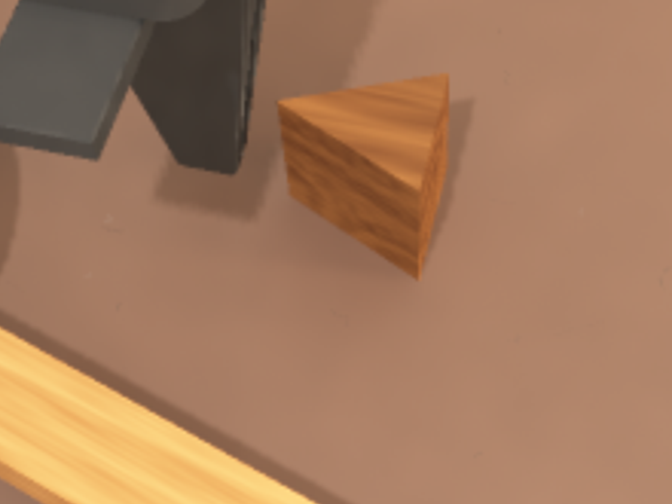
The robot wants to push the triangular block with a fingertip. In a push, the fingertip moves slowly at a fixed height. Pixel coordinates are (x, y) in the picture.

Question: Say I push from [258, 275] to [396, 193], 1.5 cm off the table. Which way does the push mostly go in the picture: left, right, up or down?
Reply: right

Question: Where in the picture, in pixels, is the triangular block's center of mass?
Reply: [383, 169]

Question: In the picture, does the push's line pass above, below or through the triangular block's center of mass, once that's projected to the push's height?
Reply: Below it

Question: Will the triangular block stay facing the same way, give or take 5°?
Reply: No
